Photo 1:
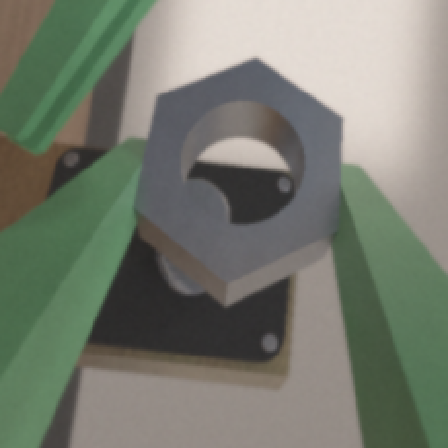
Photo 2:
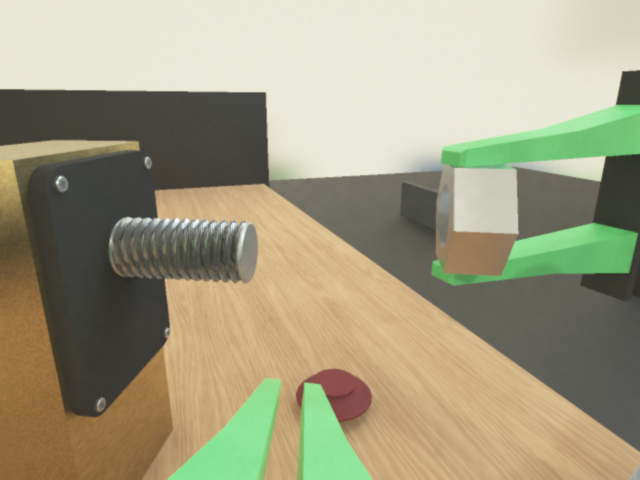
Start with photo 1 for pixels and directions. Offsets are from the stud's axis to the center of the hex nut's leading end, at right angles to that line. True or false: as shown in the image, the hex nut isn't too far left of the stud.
True
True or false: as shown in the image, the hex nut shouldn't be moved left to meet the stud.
False
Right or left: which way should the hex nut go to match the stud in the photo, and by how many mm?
Left, 12.4 mm
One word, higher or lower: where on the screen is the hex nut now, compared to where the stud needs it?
lower
